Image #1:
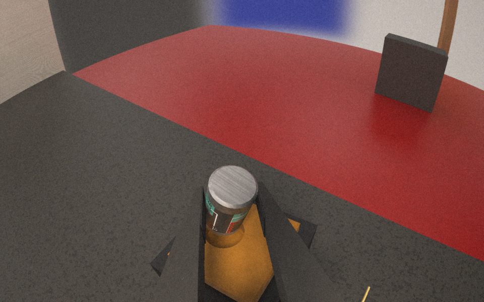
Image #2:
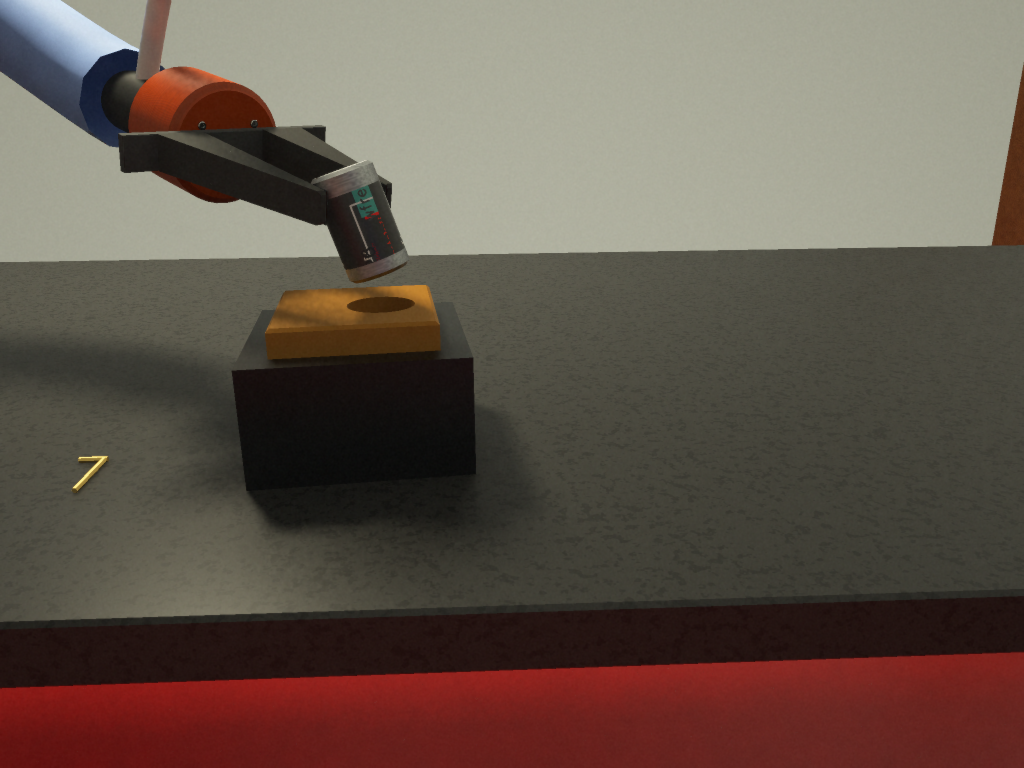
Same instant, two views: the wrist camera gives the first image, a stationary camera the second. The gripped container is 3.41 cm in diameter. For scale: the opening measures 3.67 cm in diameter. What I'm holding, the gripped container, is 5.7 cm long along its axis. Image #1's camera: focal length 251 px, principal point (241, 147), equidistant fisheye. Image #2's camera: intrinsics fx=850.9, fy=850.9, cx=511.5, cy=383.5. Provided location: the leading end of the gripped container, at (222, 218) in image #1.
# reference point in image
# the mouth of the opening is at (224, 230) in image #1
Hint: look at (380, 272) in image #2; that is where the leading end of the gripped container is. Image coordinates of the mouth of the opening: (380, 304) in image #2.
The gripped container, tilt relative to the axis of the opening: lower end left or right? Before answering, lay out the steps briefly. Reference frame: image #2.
Lower end at (380, 272)
50 mm back along its center line: (344, 182)
If it were straight, that would be at (375, 176)
The difference has a component of 30.5 px left
At about 1.96 px/mm, that's 30.5 / 1.96 = 15.6 mm
Its upper end leans asin(15.6 / 50) = 18° that way, so its lower end points right
Final answer: Right

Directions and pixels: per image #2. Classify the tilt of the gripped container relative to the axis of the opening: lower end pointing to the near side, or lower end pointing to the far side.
Near side

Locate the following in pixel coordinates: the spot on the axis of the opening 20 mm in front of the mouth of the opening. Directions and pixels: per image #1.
(222, 218)

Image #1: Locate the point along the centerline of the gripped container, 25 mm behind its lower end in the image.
(226, 205)

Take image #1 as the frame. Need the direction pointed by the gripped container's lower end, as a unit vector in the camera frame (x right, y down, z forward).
[-0.20, 0.63, 0.75]

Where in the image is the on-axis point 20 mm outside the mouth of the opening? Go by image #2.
(378, 268)

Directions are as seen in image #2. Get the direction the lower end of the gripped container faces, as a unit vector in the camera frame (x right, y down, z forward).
[0.32, 0.90, 0.31]

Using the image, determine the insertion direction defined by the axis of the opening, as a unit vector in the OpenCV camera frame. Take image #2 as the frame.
[0.01, 0.95, 0.33]

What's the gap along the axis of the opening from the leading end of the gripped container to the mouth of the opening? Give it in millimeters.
17.7 mm

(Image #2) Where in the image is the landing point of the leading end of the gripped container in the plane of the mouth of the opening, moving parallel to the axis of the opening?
(382, 304)

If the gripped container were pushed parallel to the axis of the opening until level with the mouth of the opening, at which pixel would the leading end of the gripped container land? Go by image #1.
(224, 229)

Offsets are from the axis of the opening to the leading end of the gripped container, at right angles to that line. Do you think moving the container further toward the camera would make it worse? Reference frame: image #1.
No
